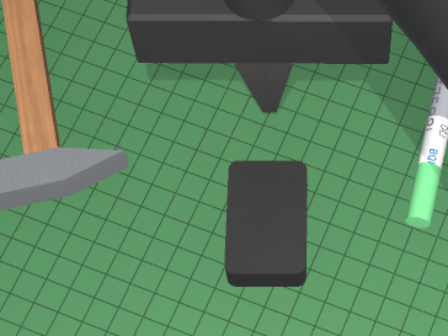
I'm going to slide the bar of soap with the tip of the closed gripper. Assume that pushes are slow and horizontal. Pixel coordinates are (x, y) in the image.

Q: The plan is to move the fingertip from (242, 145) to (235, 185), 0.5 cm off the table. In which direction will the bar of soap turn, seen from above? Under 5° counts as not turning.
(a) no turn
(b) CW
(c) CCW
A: c
